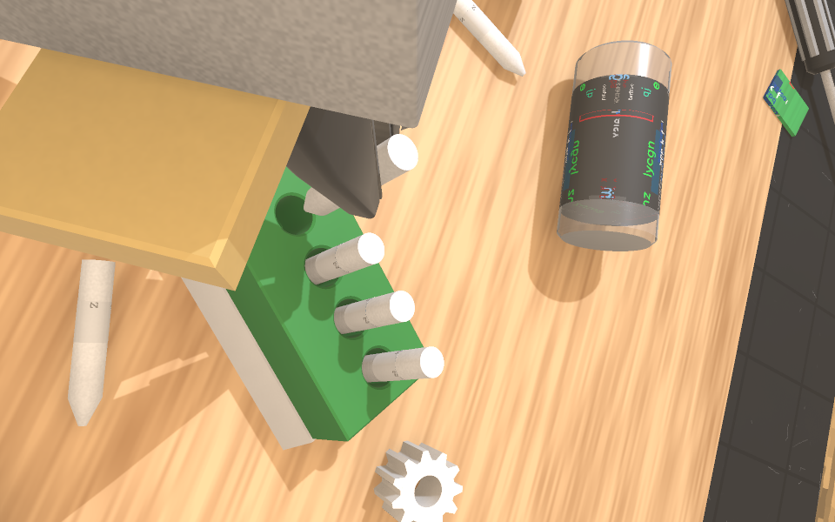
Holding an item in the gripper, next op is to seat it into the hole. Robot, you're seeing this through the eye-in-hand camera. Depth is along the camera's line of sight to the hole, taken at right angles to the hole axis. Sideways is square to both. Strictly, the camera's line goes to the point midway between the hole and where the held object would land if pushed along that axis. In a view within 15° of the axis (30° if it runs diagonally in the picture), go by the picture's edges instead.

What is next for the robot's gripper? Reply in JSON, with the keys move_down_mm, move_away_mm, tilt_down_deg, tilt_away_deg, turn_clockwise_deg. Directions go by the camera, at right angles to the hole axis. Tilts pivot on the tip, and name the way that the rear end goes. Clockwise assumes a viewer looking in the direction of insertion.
{"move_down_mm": -0.2, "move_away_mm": -0.1, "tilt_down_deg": 0, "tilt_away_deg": 0, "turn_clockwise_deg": 0}
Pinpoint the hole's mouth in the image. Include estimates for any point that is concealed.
(295, 214)
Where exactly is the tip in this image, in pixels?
(306, 208)
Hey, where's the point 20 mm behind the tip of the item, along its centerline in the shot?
(341, 188)
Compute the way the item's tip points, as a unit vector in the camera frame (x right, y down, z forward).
[-0.61, 0.20, 0.76]
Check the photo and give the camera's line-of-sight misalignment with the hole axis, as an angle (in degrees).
31
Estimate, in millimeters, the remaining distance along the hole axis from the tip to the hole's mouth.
7 mm
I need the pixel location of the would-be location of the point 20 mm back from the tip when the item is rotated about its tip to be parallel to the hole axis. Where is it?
(341, 188)
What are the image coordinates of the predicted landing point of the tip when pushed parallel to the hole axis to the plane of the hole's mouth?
(296, 214)
